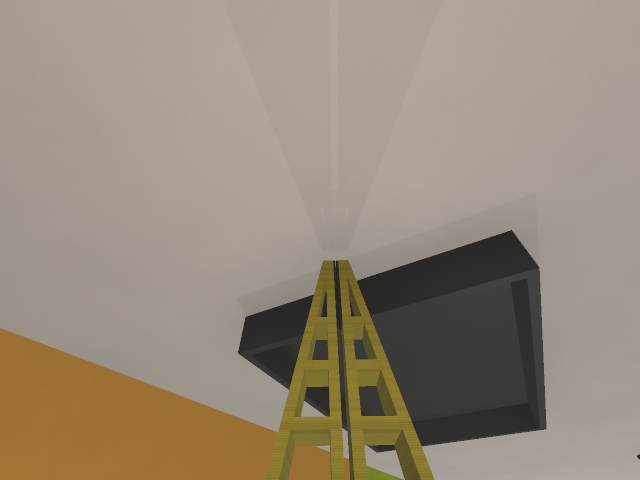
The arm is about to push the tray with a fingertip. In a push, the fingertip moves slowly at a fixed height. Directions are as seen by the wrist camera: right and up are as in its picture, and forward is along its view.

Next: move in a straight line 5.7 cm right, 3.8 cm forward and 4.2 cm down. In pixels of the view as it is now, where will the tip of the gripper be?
(439, 338)

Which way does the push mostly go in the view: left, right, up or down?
right

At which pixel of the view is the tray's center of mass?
(417, 374)

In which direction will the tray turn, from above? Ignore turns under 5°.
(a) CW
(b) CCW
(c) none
a

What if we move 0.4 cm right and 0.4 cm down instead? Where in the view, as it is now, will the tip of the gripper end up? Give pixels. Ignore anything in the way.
(344, 274)

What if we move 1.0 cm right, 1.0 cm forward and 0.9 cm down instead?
(357, 284)
